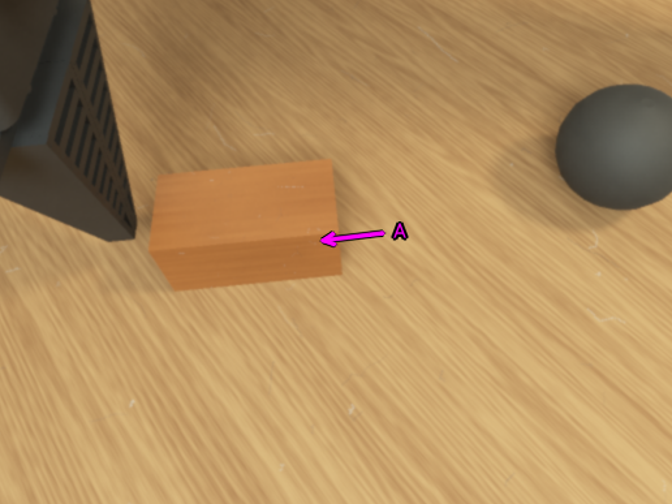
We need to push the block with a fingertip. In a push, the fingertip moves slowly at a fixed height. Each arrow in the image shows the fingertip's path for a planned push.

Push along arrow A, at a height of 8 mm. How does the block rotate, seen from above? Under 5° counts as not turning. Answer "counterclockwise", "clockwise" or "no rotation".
no rotation
